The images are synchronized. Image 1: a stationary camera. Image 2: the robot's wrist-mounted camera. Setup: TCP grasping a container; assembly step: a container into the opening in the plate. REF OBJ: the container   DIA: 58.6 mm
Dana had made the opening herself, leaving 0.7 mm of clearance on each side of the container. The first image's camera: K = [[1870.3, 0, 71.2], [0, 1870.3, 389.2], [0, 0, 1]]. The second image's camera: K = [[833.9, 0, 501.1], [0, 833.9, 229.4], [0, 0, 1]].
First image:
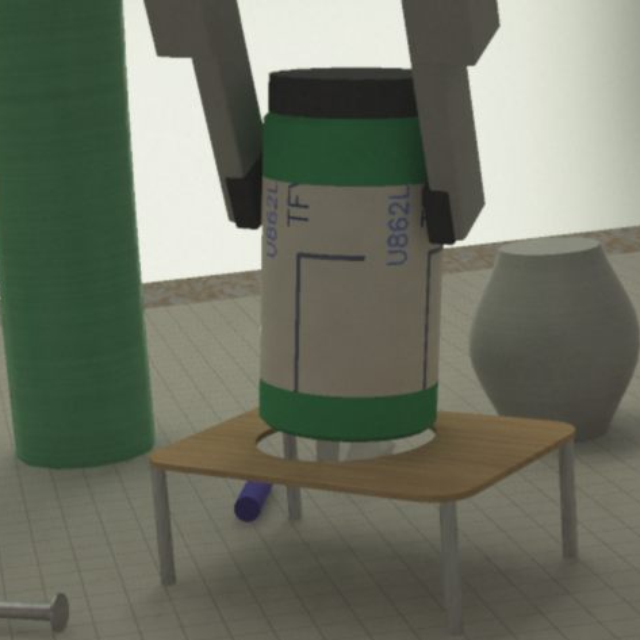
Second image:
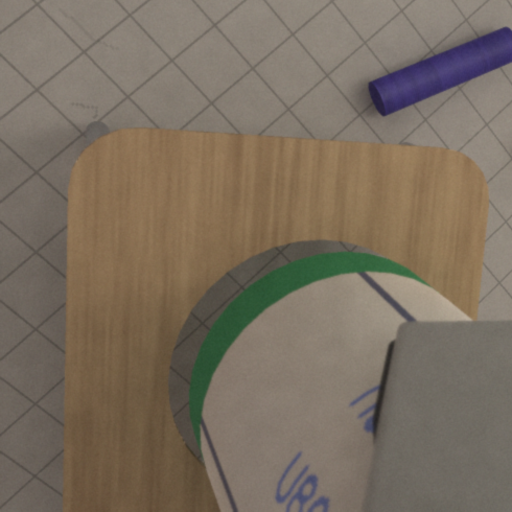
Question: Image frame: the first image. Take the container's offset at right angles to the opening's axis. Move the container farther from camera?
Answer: No

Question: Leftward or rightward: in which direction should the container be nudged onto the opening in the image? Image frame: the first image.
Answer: Leftward

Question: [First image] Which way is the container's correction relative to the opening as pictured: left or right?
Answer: Left

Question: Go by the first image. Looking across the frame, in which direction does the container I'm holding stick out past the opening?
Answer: To the right.

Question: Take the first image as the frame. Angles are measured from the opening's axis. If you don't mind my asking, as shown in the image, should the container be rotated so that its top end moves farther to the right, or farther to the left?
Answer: Its top end should move 5.3° farther to the left.
